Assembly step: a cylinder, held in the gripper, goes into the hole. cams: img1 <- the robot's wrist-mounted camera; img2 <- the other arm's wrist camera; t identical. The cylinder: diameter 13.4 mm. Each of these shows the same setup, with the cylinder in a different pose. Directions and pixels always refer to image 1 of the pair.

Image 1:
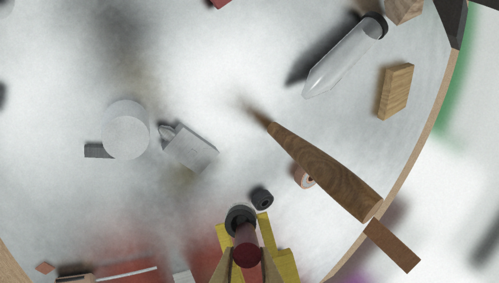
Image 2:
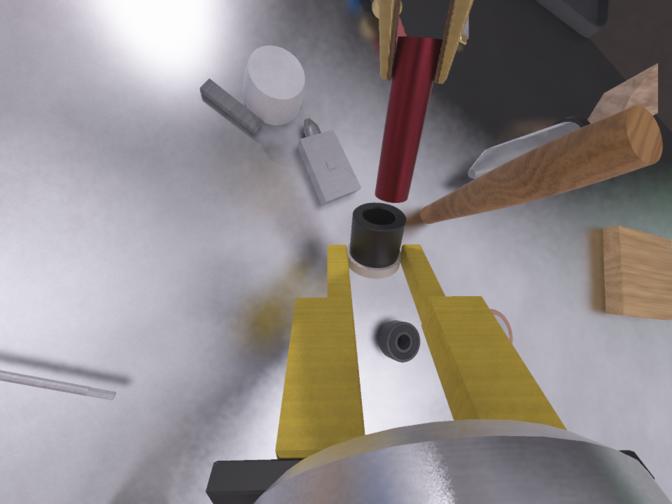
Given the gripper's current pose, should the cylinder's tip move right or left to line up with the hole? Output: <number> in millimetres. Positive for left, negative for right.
4
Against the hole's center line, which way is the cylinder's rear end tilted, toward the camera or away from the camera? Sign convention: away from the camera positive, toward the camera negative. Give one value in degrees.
-3.5
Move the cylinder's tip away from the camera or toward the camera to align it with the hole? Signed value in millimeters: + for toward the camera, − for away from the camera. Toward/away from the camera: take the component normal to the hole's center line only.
2

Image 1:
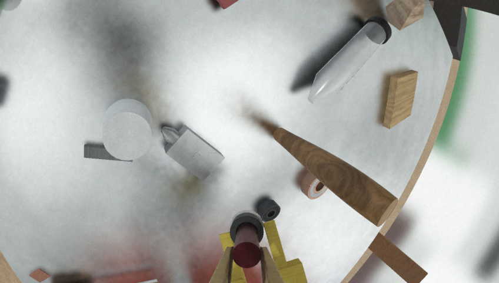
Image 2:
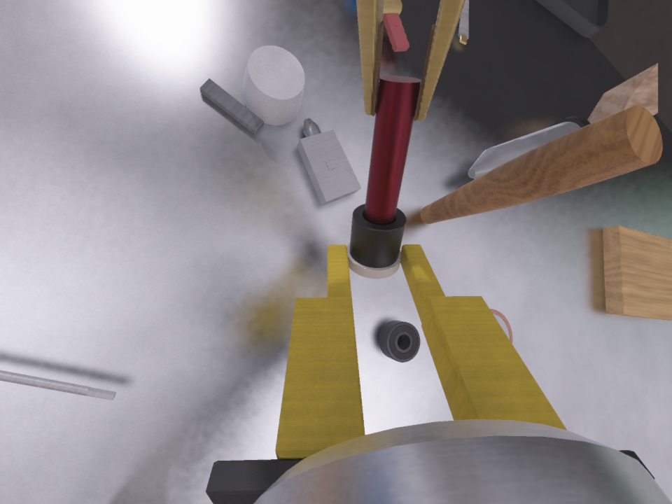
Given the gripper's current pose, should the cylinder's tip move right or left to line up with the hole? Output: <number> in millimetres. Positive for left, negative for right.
0
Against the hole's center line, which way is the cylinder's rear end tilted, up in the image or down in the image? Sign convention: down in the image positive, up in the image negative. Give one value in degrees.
0.0
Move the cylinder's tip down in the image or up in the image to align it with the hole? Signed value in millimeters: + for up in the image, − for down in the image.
0

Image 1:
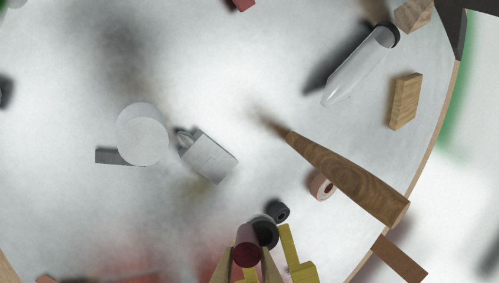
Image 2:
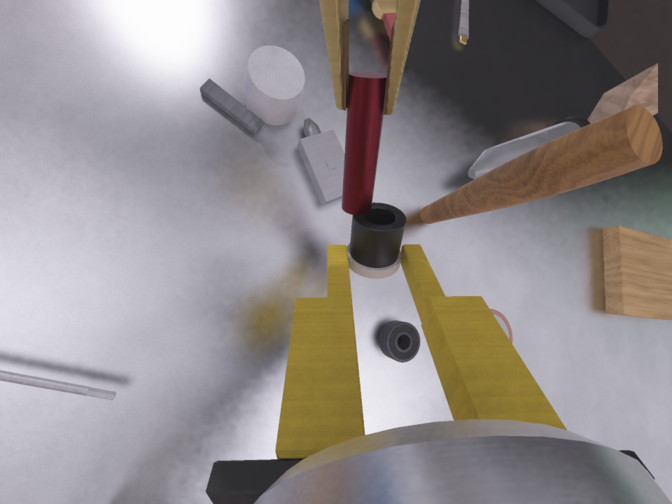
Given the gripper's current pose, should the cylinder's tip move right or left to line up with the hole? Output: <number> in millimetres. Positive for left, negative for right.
-11
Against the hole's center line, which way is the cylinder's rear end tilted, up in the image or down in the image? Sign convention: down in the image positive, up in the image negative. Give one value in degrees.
0.0
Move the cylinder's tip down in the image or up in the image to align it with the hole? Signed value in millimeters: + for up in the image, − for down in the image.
-3

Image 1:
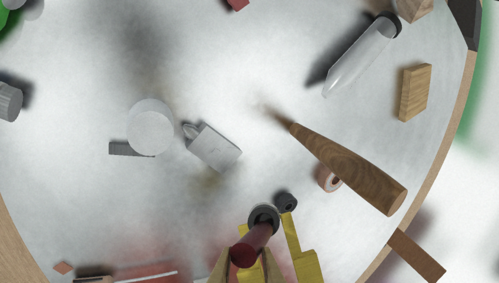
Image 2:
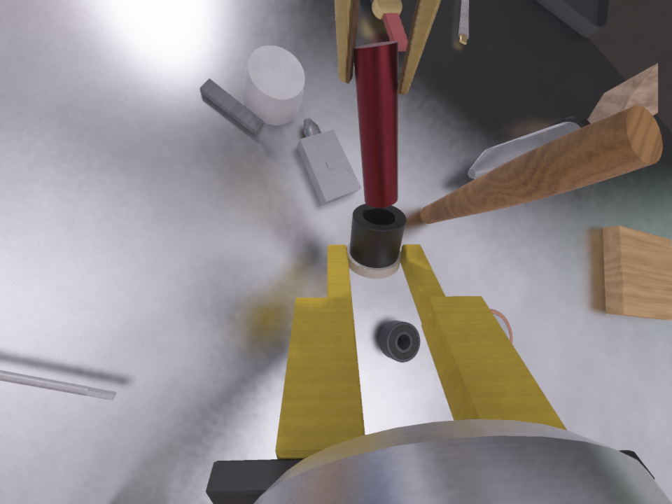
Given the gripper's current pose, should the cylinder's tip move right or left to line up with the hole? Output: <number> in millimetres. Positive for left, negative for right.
0
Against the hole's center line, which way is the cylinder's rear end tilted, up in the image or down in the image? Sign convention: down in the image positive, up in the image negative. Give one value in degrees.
1.5
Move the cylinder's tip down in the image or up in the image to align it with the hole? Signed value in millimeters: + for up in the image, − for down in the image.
4

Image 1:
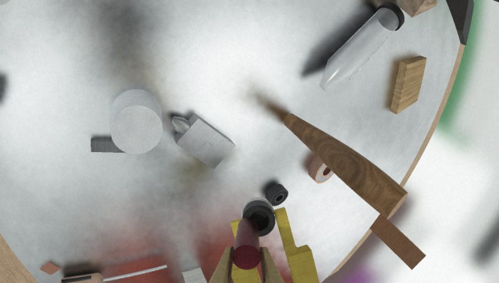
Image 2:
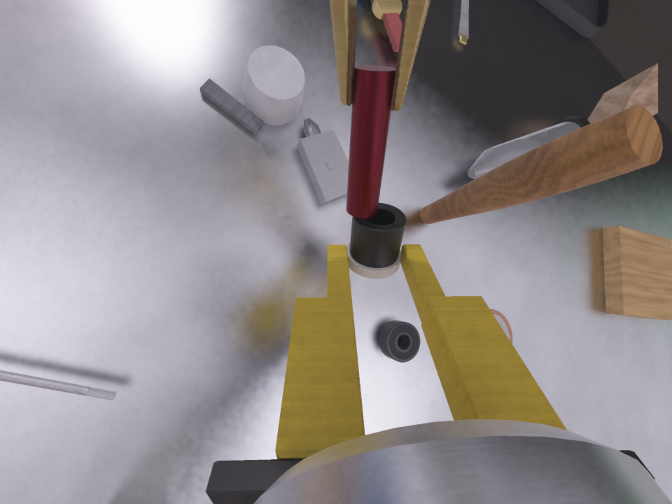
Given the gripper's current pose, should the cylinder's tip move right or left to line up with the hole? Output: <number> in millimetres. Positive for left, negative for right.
-8
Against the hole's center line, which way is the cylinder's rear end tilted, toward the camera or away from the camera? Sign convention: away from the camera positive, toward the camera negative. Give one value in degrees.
0.1
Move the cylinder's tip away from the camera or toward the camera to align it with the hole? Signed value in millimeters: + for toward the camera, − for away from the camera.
2

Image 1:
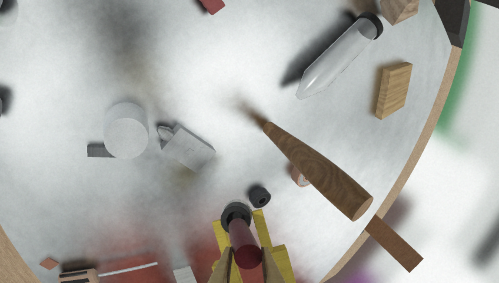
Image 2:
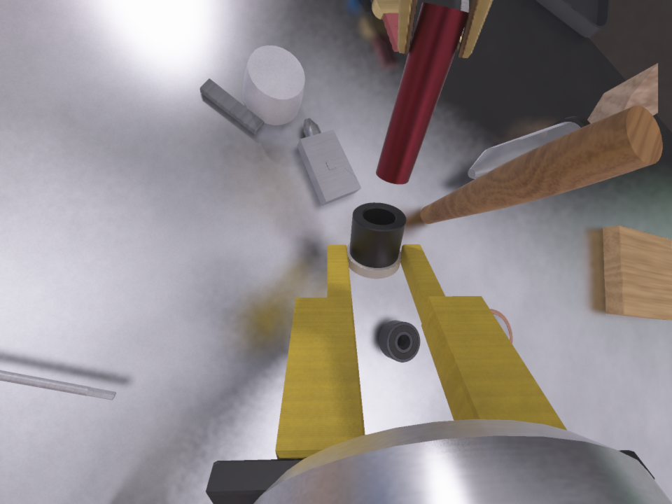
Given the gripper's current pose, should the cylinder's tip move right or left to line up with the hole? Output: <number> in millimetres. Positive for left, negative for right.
3
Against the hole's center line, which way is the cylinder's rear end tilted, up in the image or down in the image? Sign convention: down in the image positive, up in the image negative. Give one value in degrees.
0.2
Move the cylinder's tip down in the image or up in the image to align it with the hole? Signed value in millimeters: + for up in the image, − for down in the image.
0
